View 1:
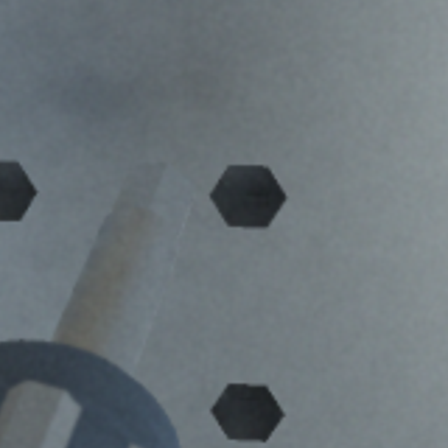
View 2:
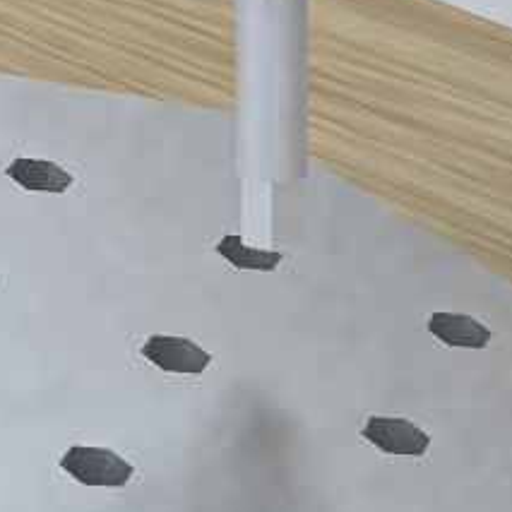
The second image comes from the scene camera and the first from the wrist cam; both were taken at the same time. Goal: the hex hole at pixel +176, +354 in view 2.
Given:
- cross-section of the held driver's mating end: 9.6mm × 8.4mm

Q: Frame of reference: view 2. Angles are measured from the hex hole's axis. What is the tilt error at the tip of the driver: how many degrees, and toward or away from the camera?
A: 14° toward the camera

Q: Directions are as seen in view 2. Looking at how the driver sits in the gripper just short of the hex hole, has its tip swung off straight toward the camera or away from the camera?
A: Its tip has swung 14° toward the camera.

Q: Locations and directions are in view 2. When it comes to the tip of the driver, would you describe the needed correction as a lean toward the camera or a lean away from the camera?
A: Away

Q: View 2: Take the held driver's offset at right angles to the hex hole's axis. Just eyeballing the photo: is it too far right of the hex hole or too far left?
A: It's too far right.

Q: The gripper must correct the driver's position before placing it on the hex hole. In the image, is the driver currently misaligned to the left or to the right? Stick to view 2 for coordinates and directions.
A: To the right

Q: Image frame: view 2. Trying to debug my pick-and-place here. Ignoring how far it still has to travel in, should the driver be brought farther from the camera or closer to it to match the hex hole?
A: Closer

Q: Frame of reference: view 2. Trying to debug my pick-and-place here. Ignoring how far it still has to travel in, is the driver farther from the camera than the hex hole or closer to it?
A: Farther

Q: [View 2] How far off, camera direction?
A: 9 mm too far from the camera.

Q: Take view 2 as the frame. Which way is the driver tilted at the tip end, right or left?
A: Right
